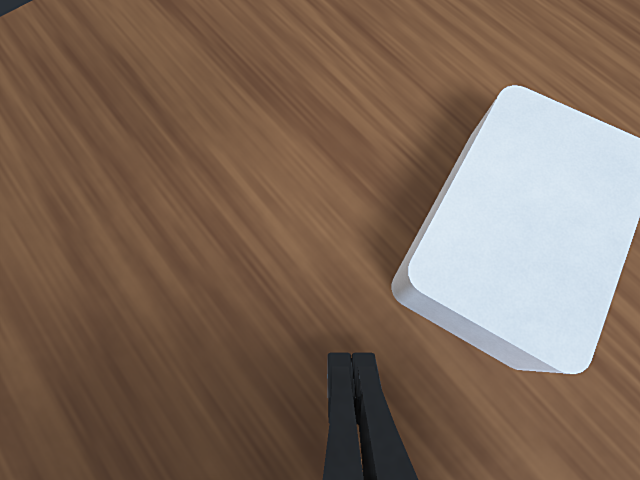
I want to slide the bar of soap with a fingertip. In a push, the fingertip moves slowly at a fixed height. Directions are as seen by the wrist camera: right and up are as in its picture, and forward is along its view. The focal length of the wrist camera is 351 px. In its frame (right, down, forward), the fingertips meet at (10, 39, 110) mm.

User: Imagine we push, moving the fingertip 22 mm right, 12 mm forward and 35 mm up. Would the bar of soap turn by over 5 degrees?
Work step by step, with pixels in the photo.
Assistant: The push goes from (350, 365) to (411, 251).
In the photo, it goes mostly up.
The center of mass is at (518, 224). Projected to the push's height, it's at (511, 228).
The push's line passes left of the center of mass.
Pushing up, left of the center of mass, turns it clockwise.
Answer: Yes.

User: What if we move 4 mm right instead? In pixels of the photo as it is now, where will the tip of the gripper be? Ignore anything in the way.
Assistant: (362, 366)

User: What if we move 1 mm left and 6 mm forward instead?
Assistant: (346, 359)
